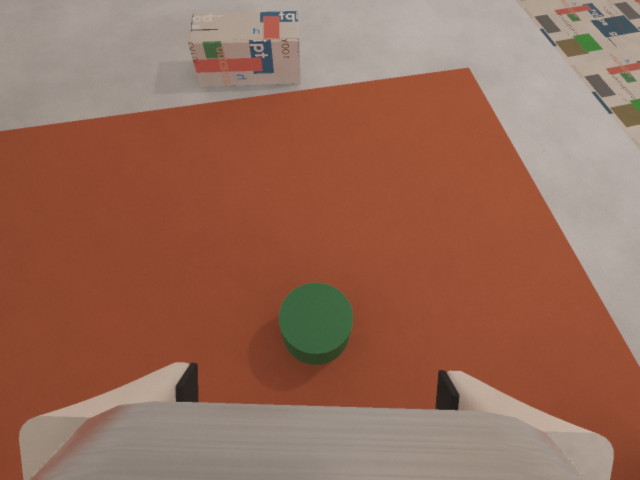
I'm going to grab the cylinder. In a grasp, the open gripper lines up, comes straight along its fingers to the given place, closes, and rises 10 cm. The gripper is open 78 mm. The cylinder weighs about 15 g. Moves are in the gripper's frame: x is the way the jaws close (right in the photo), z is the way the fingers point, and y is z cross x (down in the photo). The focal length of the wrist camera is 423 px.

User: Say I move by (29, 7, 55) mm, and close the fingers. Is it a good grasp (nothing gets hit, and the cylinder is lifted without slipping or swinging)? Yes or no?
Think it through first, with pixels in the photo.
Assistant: Open fingertips: (295, 337) and (466, 342)
Their height above the table: 8 mm
Way in: a finger hits the cylinder at (292, 345).
Answer: No
